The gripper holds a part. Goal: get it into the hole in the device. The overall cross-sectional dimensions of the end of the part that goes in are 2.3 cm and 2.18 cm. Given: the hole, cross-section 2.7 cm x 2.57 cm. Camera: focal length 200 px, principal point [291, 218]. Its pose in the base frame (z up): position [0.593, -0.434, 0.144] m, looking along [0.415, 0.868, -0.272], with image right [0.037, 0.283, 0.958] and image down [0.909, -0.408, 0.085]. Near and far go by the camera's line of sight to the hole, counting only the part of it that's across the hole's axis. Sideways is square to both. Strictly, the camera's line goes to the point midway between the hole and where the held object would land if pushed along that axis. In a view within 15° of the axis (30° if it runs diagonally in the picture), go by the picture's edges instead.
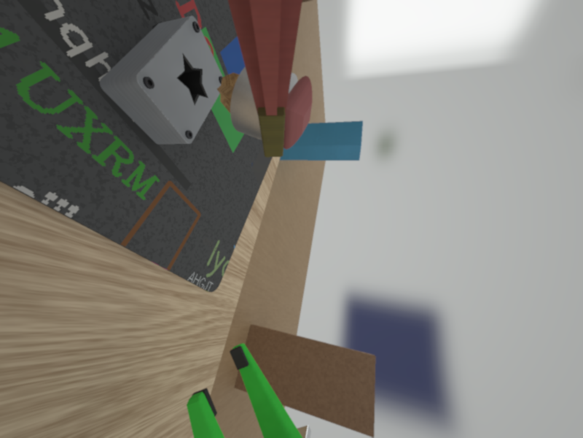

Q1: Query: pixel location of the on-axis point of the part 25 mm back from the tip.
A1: [256, 101]
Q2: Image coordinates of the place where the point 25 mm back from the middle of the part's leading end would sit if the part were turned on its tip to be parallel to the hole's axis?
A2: [257, 86]
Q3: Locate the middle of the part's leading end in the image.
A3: [223, 90]
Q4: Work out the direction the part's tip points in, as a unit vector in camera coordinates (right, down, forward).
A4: [-0.91, -0.38, 0.13]
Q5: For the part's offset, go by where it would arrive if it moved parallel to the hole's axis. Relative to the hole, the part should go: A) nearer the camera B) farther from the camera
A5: B
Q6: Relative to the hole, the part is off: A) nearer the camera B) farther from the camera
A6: A
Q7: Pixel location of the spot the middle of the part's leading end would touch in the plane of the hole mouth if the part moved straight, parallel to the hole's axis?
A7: [191, 93]
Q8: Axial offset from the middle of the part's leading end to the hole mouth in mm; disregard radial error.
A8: 26 mm
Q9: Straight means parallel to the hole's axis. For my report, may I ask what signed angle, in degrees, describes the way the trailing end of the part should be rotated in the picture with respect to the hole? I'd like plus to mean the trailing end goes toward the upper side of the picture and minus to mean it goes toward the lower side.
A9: +19°
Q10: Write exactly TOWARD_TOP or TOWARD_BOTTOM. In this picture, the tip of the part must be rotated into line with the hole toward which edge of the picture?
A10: TOWARD_BOTTOM
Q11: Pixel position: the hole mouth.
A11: [193, 81]
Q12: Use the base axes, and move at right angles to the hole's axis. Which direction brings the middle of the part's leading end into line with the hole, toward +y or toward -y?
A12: +y
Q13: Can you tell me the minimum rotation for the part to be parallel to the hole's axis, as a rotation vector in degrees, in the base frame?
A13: [-1, -19, 0]
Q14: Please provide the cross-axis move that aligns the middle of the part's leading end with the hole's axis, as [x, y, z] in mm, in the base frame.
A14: [-7.9, 5.2, 0.0]
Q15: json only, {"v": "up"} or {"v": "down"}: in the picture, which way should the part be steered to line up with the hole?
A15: {"v": "up"}
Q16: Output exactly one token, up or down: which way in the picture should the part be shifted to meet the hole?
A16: up
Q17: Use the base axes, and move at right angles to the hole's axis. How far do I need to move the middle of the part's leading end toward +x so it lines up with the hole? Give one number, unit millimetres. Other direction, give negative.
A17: -8
